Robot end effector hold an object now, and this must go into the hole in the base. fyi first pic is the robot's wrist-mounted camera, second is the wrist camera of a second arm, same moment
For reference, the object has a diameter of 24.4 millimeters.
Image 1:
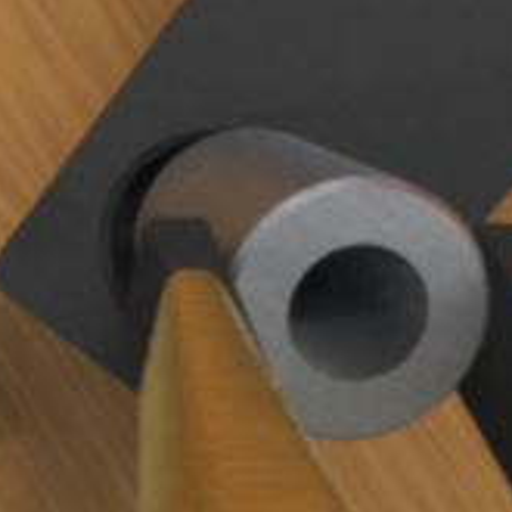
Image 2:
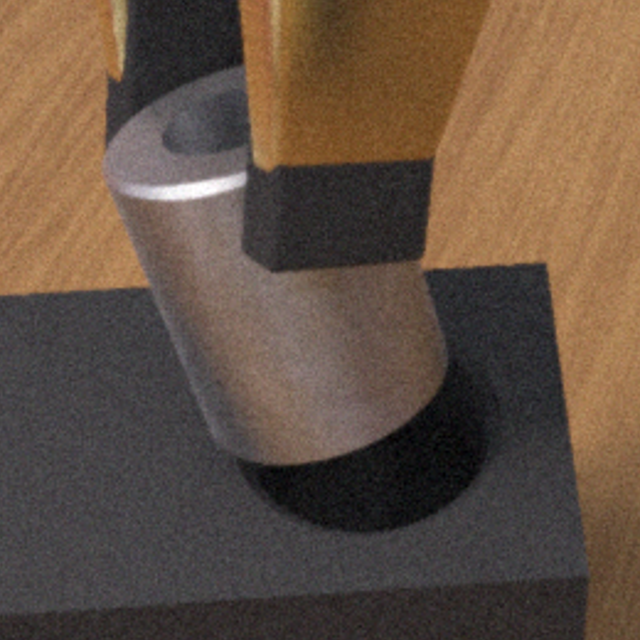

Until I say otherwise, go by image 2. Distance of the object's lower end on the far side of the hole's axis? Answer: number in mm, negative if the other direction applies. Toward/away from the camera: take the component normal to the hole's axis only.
+1.6

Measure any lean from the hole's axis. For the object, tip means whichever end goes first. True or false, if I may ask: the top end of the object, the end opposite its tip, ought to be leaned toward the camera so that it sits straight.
True

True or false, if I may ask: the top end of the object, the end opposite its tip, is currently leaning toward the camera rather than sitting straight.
False

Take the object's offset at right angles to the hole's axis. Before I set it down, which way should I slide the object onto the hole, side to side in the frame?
Right

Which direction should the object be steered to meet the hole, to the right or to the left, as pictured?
It should be steered to the right.
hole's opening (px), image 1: (217, 246)
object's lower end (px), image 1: (245, 238)
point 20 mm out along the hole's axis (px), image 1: (203, 292)
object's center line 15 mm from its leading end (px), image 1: (296, 272)
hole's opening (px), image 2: (367, 421)
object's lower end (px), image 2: (327, 384)
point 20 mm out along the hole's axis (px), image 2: (354, 289)
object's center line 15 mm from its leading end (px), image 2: (280, 256)
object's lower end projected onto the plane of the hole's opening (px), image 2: (331, 413)
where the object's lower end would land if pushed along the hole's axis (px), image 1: (247, 229)

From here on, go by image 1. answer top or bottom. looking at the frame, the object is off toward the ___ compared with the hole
top

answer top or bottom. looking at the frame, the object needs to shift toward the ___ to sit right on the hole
bottom

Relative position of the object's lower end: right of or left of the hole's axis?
right

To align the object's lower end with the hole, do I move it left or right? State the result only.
left
